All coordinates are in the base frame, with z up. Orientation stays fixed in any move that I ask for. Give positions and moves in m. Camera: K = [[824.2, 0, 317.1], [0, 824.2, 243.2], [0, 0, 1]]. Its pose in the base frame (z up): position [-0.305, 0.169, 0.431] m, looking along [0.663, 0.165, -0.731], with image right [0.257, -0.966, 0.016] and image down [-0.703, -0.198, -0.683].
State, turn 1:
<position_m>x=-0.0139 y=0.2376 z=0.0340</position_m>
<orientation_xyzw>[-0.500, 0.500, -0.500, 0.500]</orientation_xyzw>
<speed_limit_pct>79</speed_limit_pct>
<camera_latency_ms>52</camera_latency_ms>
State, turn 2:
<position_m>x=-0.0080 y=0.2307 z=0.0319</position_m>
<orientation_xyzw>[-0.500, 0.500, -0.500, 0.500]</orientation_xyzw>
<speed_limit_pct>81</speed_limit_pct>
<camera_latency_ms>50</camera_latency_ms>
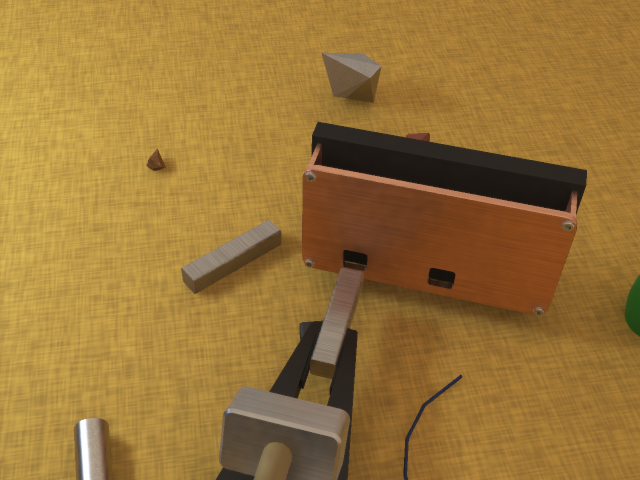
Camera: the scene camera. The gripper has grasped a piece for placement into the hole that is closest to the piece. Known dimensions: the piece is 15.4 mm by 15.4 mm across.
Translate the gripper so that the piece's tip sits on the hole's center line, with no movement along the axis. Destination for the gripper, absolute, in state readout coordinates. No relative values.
x=-0.0080 y=0.2318 z=0.0351
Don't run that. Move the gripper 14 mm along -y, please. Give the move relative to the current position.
x=0.0000 y=-0.0140 z=0.0000
